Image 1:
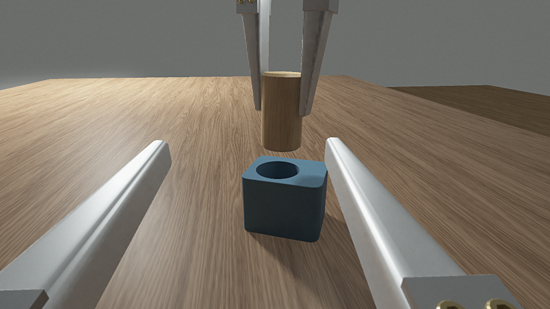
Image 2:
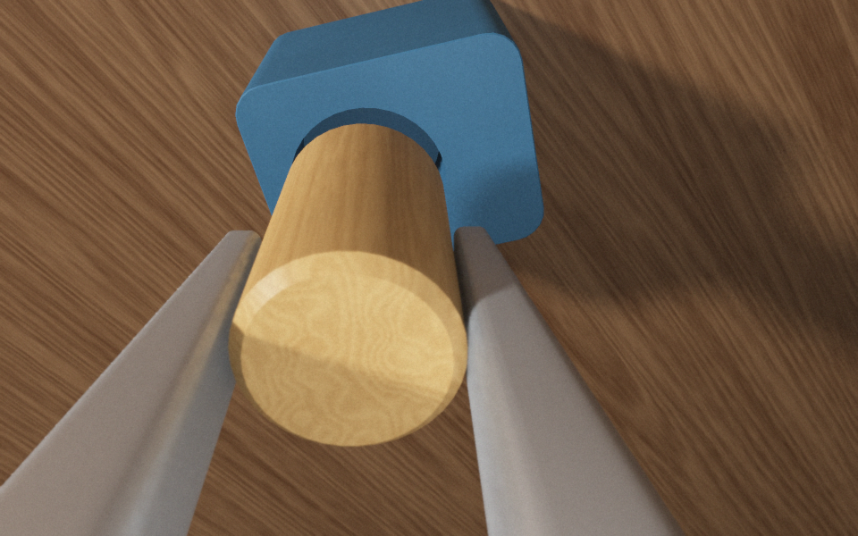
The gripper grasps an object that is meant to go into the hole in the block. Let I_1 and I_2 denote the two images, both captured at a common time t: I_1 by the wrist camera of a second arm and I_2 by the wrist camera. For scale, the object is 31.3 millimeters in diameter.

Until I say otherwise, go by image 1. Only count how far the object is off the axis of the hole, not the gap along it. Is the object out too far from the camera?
Yes

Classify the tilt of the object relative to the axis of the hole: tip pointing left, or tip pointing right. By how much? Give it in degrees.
Left, 1°

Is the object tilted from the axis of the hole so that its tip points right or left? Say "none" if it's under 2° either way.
none

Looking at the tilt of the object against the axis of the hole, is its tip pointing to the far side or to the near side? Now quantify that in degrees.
Near side, 3°

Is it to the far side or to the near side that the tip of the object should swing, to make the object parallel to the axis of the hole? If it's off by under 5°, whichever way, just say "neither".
neither
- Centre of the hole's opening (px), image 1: x=277, y=169
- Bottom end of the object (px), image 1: x=280, y=146
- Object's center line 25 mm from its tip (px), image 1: x=281, y=115
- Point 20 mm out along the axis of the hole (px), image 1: x=277, y=145
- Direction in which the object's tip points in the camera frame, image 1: [-0.03, 0.94, 0.33]
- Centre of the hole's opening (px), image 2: x=368, y=183
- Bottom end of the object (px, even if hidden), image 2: x=365, y=197
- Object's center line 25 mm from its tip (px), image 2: x=359, y=255
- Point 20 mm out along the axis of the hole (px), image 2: x=365, y=225
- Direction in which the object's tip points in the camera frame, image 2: [-0.04, -0.48, 0.87]
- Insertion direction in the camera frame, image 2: [-0.04, -0.53, 0.85]
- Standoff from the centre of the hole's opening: 17.7 mm
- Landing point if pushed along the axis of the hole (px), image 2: x=368, y=162
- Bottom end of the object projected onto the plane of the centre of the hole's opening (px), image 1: x=280, y=167
